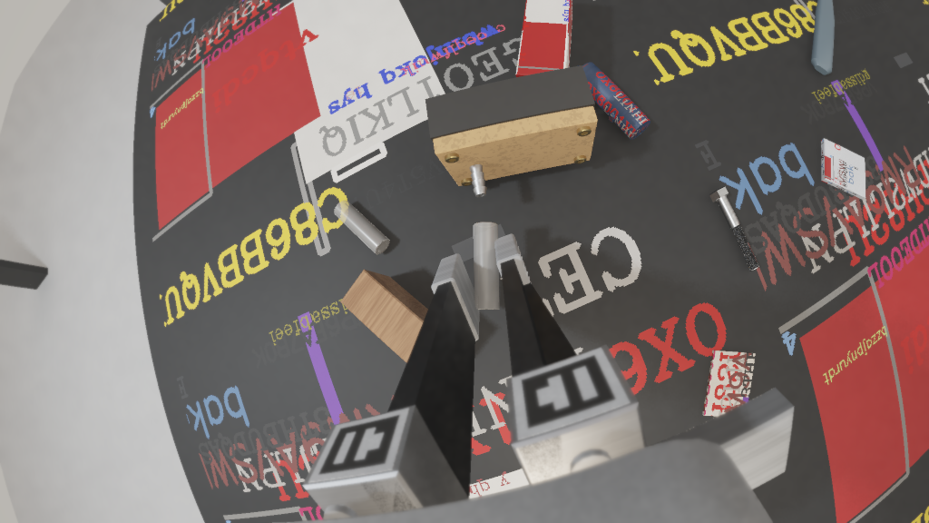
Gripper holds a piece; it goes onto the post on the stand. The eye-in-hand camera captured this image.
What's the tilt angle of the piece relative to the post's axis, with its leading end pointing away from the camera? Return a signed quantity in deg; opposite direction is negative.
-1.0

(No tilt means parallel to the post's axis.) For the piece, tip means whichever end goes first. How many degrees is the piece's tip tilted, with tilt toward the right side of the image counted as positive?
8.2°

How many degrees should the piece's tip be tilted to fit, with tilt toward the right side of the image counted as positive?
-8.2°
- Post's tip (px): (480, 195)
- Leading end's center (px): (485, 224)
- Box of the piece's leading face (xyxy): [473, 221, 497, 227]
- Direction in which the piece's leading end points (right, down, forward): [-0.01, -0.99, 0.15]
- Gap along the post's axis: 13.7 mm
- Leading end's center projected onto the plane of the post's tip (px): (480, 193)
